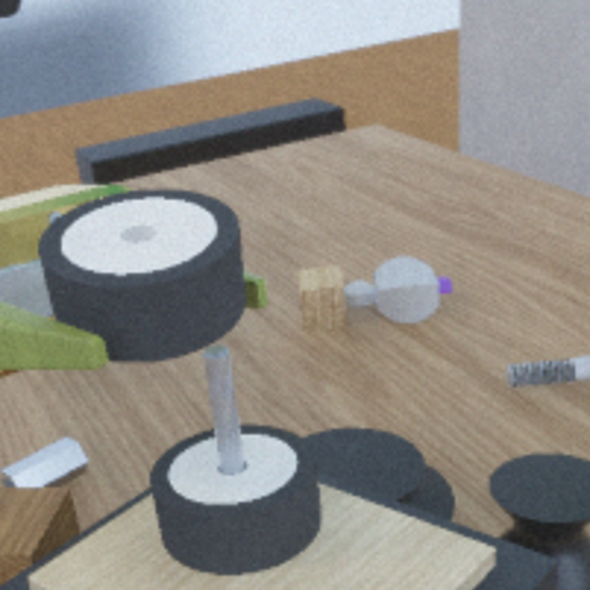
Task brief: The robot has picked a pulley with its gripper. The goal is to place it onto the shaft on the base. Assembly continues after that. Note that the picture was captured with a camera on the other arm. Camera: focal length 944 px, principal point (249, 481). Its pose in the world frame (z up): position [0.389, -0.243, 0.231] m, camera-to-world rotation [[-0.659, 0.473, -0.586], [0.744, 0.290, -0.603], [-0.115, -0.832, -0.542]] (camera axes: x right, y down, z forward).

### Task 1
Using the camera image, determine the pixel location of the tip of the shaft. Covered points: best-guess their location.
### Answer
(215, 349)

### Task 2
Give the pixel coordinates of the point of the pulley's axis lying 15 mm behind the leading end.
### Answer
(142, 257)

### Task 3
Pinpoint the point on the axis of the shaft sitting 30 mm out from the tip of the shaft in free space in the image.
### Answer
(199, 241)

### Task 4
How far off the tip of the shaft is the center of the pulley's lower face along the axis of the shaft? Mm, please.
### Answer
16 mm

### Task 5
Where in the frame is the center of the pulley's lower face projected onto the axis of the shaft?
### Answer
(207, 295)

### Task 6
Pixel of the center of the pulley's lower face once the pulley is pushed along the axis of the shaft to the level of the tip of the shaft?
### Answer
(161, 364)

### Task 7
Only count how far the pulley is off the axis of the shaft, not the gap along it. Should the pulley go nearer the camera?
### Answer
No

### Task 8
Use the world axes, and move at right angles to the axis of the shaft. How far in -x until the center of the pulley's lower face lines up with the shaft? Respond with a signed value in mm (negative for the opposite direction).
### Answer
+14

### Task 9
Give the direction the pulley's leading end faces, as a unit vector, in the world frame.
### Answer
[-0.09, -0.14, -0.99]

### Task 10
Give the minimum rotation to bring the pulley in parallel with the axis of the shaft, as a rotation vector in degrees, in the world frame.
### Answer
[8, -5, 0]

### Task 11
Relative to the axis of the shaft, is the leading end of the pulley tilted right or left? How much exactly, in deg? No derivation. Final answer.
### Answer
1° left

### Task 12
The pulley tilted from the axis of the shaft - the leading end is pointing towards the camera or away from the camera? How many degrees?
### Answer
9° away

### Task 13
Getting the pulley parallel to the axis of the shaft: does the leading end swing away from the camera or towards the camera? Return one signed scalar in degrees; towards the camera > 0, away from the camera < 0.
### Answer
+9

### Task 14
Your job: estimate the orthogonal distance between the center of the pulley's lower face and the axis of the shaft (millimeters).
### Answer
15
